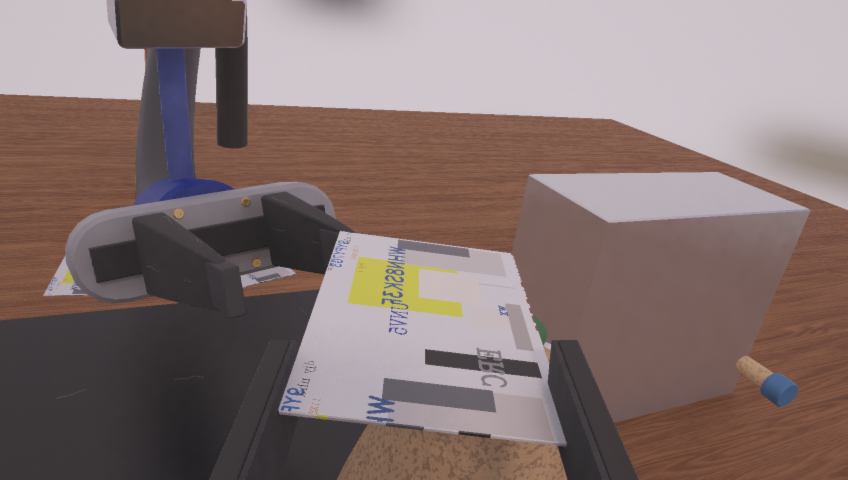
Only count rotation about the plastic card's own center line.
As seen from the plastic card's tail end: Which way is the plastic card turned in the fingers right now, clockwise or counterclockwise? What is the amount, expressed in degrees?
8° clockwise
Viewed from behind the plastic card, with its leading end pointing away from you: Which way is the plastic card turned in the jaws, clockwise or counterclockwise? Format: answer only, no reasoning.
Clockwise
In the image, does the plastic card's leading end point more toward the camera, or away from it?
Away
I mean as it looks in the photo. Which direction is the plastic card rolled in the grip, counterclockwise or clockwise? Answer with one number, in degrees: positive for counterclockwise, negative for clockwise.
-8
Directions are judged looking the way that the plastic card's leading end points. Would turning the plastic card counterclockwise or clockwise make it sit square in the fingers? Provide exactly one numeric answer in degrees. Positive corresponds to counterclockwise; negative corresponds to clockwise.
8
